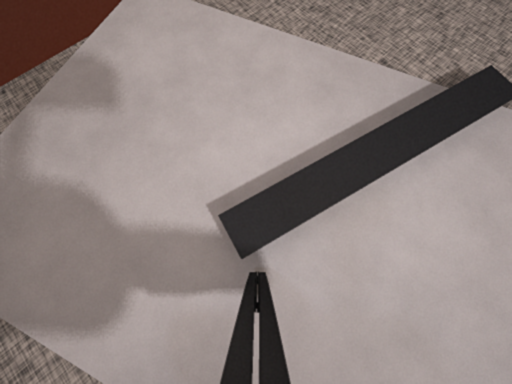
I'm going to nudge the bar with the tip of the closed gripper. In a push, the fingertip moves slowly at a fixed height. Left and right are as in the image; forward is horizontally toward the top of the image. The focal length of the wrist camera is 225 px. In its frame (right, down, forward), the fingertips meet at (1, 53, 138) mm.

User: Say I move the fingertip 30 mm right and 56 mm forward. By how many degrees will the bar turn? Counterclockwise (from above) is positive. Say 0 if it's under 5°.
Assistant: -11
